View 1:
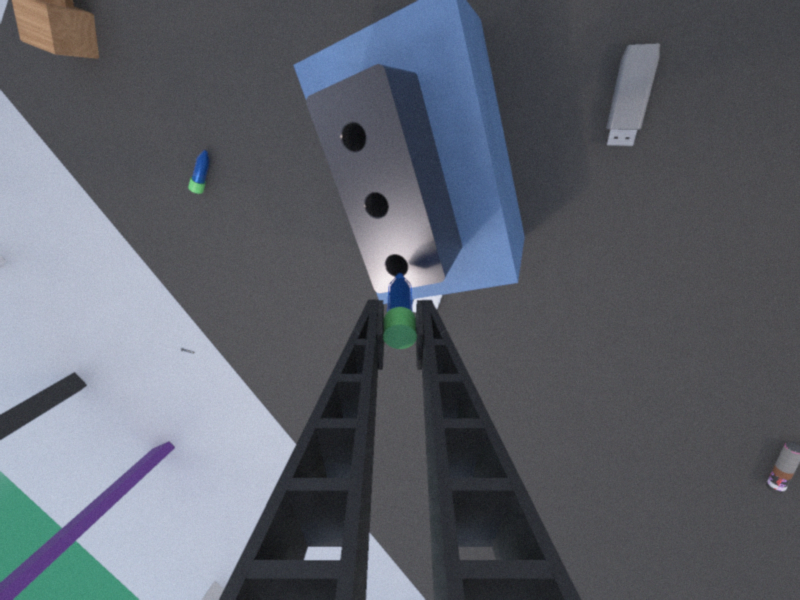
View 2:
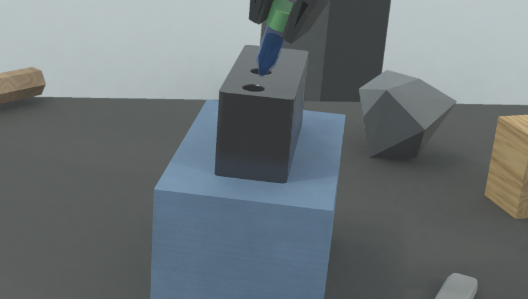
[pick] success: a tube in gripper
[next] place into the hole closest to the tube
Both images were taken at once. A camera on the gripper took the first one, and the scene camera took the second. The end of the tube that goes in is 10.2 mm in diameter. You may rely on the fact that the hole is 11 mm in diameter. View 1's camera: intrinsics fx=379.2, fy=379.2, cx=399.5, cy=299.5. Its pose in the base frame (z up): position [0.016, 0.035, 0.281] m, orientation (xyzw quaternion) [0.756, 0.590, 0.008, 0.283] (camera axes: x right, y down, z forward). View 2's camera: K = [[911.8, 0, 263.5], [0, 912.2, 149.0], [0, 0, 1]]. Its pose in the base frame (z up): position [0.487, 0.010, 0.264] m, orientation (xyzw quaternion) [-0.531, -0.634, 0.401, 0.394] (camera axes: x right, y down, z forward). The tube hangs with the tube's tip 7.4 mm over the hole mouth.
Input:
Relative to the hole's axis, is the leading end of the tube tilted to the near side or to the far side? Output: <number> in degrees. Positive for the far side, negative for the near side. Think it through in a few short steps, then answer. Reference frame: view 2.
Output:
If it were straight, the tube would be seen about 73° from end-on
It's seen about 56° from end-on
Its rear end leans 73 - 56 = 17° to the near side, so its leading end points to the far side
So: 17
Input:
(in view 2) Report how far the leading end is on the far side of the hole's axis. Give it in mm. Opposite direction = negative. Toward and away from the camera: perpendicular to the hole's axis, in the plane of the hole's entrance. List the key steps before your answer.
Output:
View 2: leading end at (261, 75), hole at (253, 87)
View 1: leading end at (400, 275), hole at (396, 266)
Let g be the gap along the axis, d the offset away from view 2's camera, and s the offset to the right in view 2
s ≈ 3.3 mm
In view 2 it looks 6.1 mm out along the axis: 0.95 g + 0.31 d = 6.1
In view 1 it looks 4.1 mm across the axis (right is positive): -0.9 d + 0.44 s = 4.1
Solving: g = 7.4 mm, d = -2.9 mm
So: -2.9
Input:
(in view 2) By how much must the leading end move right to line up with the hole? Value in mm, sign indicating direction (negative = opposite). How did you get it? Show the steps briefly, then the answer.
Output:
Leading end at (261, 75), hole at (253, 87)
Gap along the axis ≈ 7.4 mm
Pushed straight in, it lands at (260, 90)
Its miss has a component of 6.8 px right
Scale that way ≈ 2.05 px/mm
Offset = 6.8 / 2.05 = 3.3 mm
So: -3.3
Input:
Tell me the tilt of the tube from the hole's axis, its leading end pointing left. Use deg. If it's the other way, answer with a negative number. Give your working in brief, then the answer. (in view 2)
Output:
Leading end at (261, 75)
30 mm back along its center line: (278, 24)
If it were straight, that would be at (265, 14)
The difference has a component of 13.6 px right
At about 2.14 px/mm, that's 13.6 / 2.14 = 6.4 mm
Its rear end leans asin(6.4 / 30) = 12° that way, so its leading end points left
So: 12
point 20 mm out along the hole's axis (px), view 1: (380, 283)
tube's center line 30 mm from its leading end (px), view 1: (400, 319)
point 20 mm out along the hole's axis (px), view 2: (256, 48)
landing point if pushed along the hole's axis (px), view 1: (405, 269)
